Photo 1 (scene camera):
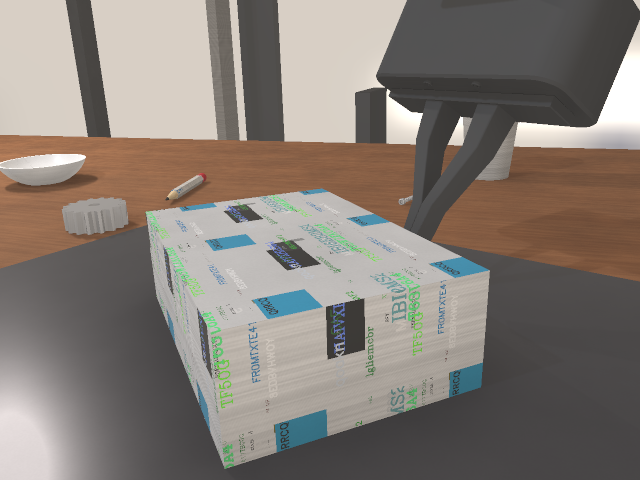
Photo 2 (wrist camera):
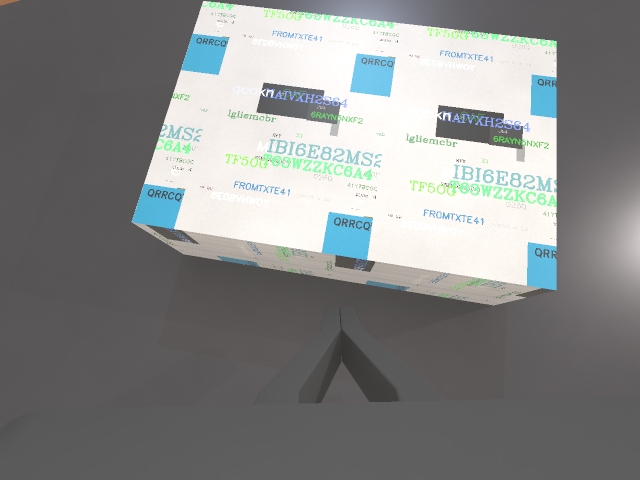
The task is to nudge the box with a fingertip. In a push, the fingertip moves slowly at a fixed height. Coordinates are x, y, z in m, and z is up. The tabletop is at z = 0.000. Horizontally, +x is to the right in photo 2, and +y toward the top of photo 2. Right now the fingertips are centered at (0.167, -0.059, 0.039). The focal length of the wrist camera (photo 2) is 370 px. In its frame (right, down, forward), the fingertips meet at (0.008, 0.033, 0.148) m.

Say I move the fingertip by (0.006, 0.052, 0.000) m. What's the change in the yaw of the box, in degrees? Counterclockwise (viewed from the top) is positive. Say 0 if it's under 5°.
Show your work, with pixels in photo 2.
The push goes from (339, 322) to (351, 200).
In photo 2, it goes mostly up.
The center of mass is at (352, 157). Projected to the push's height, it's at (354, 145).
The push's line passes through the center of mass.
Pushing up, through the center of mass, slides it with almost no turn.
Answer: 0
